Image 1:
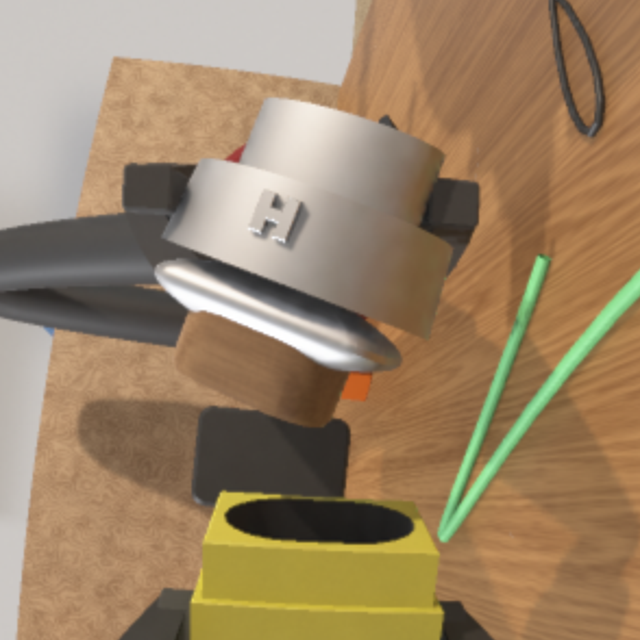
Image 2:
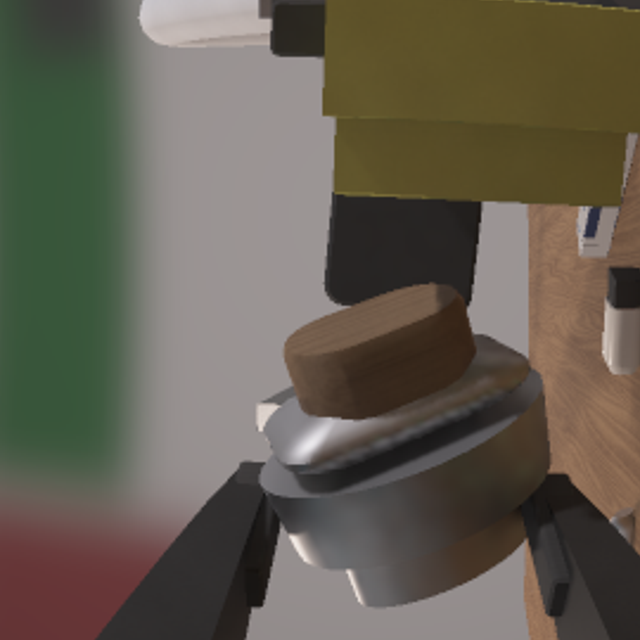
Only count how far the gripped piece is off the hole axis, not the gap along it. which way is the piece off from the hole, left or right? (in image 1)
left
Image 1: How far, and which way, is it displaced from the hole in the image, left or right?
12.8 mm left
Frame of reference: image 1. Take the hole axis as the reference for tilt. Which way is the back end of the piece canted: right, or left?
It's canted right.
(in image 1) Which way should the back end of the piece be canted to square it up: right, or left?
It should be canted left.
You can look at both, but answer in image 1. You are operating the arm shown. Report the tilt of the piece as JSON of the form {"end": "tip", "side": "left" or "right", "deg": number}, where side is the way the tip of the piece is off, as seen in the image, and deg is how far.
{"end": "tip", "side": "left", "deg": 18.1}
